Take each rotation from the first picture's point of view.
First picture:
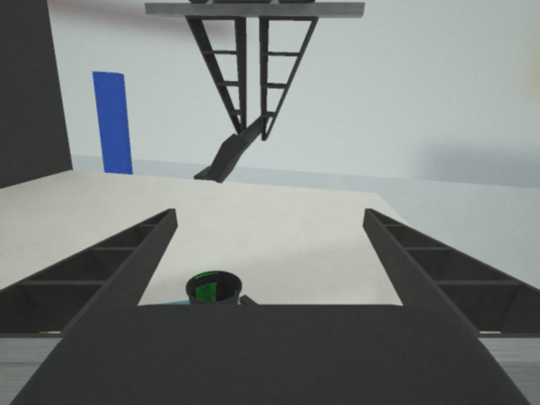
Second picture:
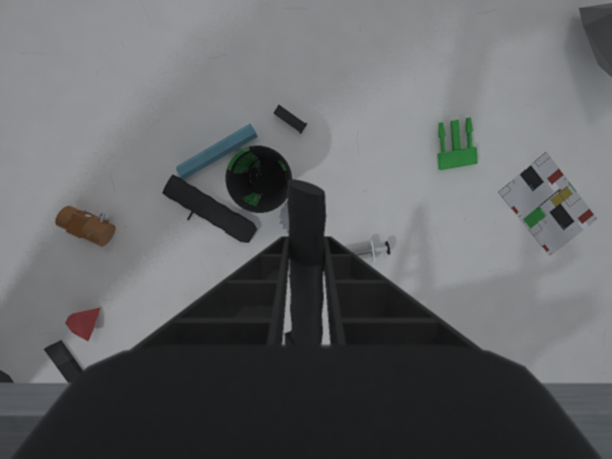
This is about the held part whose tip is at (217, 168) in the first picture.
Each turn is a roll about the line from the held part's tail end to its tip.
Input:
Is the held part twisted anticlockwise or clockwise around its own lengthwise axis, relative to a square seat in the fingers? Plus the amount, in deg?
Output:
30° clockwise
